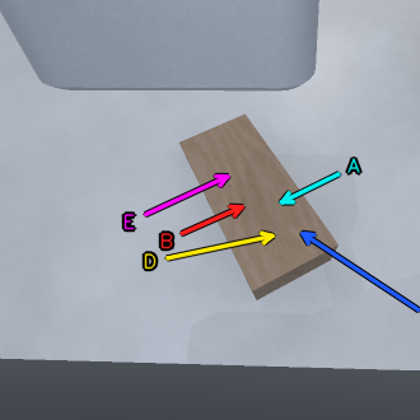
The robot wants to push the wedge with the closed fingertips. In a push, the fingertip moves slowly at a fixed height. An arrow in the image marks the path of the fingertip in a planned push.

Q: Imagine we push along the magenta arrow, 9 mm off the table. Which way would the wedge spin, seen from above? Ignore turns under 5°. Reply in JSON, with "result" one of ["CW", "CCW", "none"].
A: {"result": "CW"}
